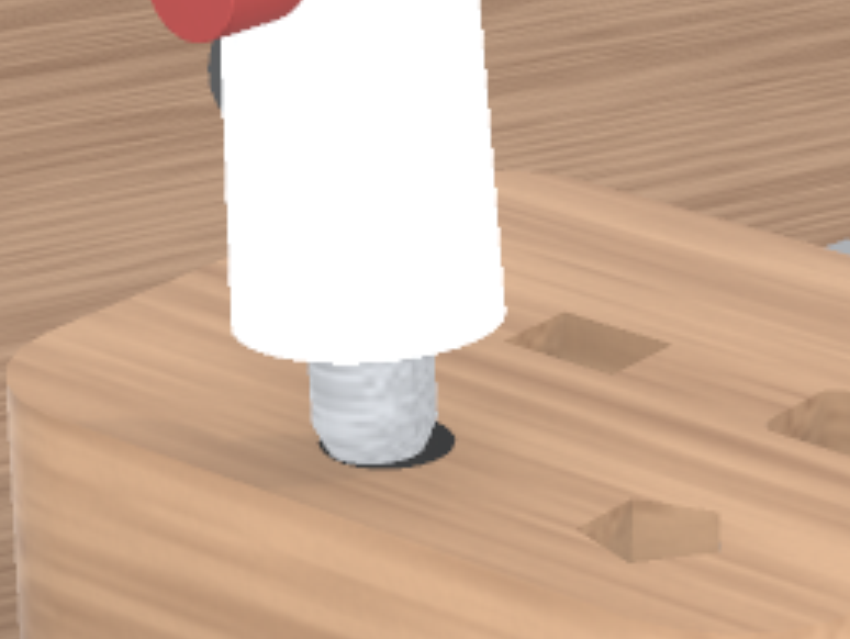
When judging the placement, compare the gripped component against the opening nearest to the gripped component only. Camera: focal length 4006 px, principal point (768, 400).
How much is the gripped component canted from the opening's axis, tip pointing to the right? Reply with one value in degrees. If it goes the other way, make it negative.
+3
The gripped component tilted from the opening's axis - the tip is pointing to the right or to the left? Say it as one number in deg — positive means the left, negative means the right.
-3
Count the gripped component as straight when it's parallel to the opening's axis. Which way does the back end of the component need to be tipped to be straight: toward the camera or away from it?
The back end needs to be tipped toward the camera.
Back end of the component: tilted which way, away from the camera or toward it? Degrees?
Away from the camera, 4°
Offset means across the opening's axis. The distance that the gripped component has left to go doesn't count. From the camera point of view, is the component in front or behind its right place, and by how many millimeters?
In front, 2.0 mm
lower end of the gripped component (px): (376, 447)
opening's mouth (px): (387, 441)
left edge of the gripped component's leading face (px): (329, 450)
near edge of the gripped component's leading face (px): (376, 464)
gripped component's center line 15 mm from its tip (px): (363, 235)
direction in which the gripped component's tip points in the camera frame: [0.03, 0.94, 0.33]
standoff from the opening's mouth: 0.4 mm
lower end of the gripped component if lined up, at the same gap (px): (386, 435)
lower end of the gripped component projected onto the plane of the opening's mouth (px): (376, 453)
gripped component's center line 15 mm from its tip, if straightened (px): (373, 240)
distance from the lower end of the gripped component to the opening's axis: 2.1 mm
